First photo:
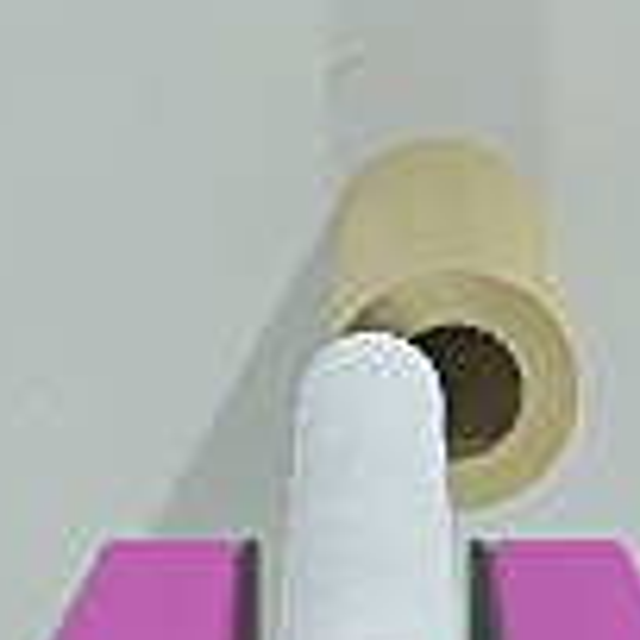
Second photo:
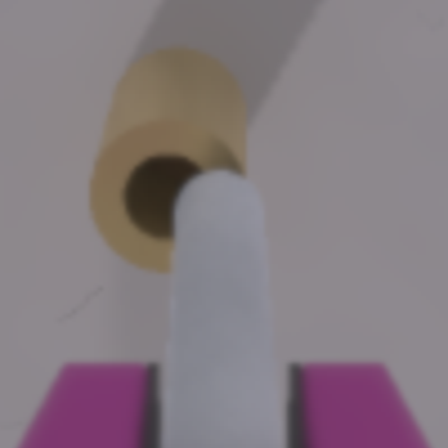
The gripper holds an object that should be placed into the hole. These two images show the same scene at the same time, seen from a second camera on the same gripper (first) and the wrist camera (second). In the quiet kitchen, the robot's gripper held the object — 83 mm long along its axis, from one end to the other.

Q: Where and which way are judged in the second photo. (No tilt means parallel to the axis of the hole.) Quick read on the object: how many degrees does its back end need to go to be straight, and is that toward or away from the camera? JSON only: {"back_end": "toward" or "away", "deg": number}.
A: {"back_end": "toward", "deg": 2}
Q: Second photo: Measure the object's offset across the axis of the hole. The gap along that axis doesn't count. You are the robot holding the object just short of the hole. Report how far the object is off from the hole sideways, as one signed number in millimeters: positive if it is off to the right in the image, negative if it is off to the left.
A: +4.9 mm
